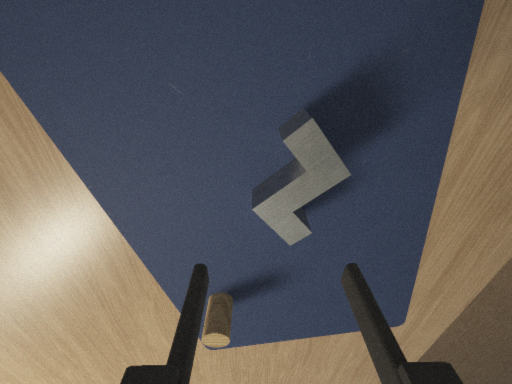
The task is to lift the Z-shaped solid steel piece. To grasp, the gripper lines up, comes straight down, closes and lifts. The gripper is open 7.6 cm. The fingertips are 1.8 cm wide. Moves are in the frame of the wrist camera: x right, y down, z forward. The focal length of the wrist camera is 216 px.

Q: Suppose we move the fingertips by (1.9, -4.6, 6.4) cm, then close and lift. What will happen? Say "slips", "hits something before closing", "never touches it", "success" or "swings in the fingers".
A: success

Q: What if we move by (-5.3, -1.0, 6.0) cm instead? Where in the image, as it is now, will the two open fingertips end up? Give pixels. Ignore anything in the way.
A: (161, 235) and (251, 235)

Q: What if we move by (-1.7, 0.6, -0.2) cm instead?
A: (176, 286) and (314, 285)
